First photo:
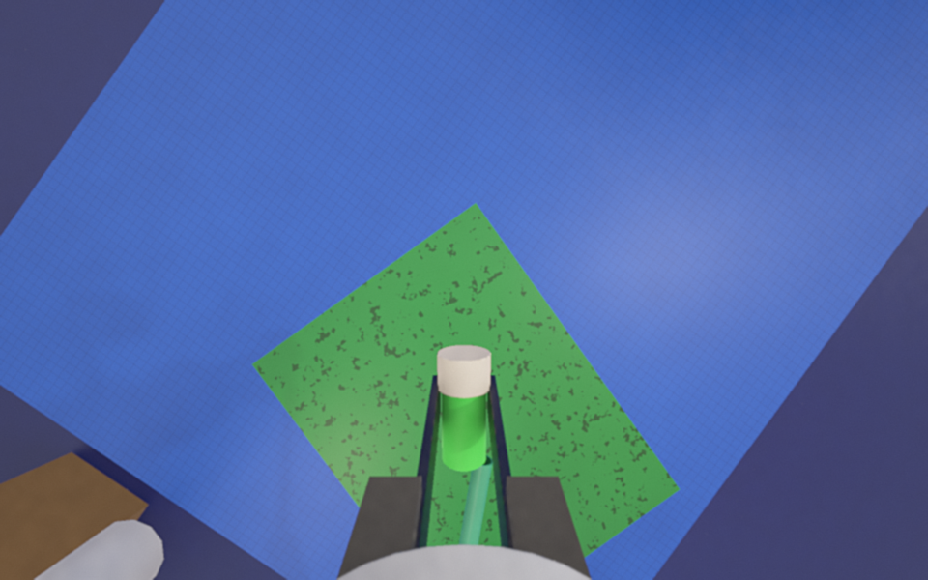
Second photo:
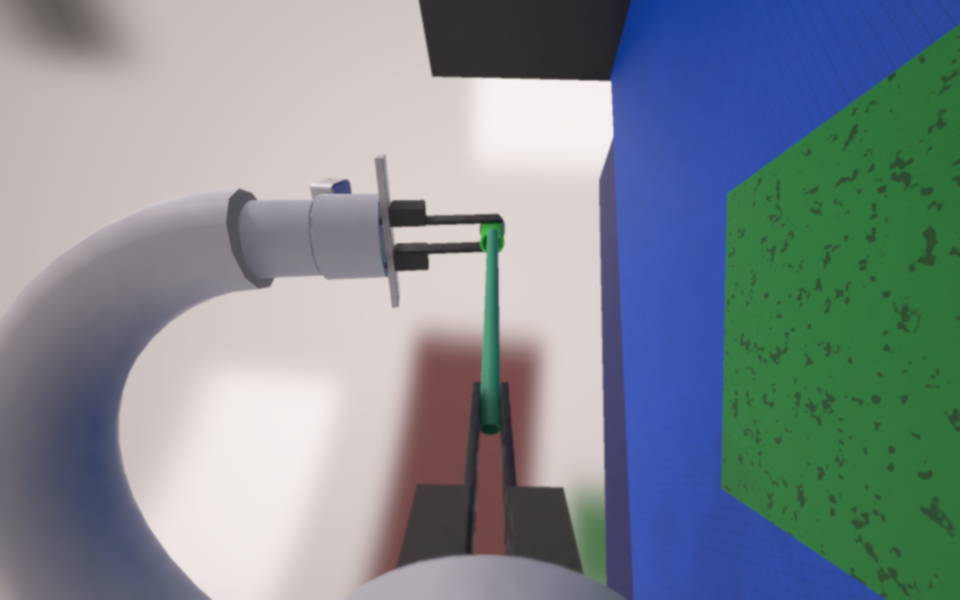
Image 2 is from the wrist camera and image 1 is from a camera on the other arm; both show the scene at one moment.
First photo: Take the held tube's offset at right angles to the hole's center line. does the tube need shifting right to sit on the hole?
no
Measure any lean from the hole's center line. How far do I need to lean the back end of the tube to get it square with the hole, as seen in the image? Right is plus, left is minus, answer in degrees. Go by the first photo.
9°
